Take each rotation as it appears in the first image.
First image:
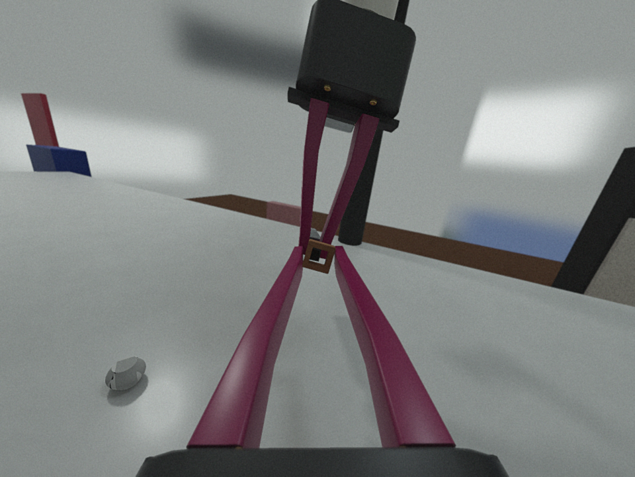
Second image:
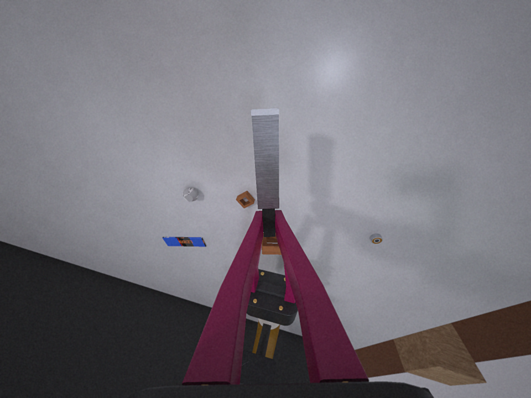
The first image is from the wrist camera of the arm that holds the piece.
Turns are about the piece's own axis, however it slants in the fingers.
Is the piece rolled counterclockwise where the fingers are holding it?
No
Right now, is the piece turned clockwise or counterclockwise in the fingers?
Clockwise
